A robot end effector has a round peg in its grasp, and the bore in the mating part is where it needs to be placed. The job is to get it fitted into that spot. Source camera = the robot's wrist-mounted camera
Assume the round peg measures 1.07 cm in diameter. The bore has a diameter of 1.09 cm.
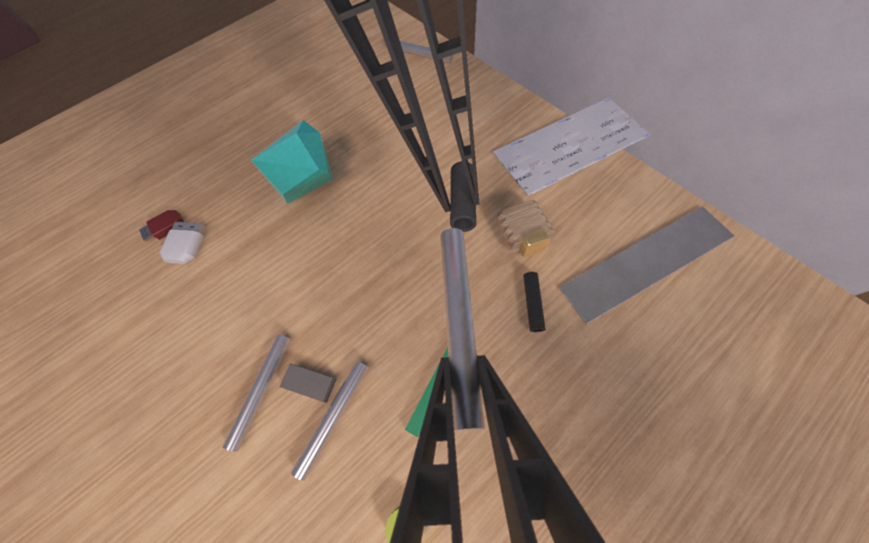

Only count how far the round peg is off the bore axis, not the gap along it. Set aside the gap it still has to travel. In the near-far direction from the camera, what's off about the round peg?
It's too near the camera.
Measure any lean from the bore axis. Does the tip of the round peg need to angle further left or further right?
Further right
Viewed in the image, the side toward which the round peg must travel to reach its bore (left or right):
Right
